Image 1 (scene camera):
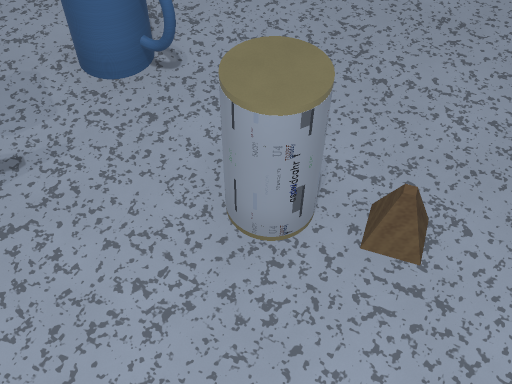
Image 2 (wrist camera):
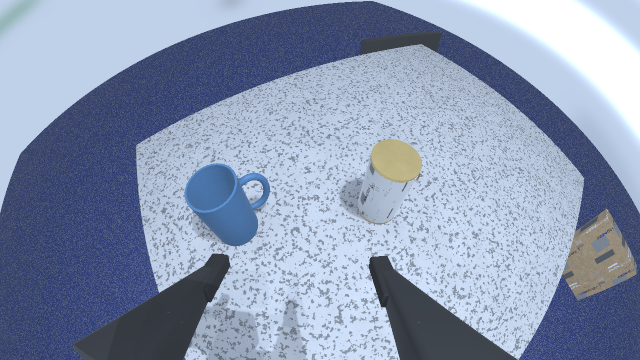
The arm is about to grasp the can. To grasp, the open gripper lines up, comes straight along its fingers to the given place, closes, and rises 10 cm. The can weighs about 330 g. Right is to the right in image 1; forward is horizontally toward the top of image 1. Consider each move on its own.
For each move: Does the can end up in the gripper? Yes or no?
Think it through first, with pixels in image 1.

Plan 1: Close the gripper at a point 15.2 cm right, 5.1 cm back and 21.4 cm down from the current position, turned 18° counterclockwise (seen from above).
Open fingertips: [192, 207] and [265, 263]
Their height above the table: 0.5 cm
Way in: clear.
Between the pads: nothing. They close 1.5 cm to the side of it.
Answer: No

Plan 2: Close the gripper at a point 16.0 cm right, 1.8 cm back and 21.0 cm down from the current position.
Open fingertips: [218, 164] and [264, 229]
Their height above the table: 0.9 cm
Way in: a finger hits the can at [259, 225].
Answer: No
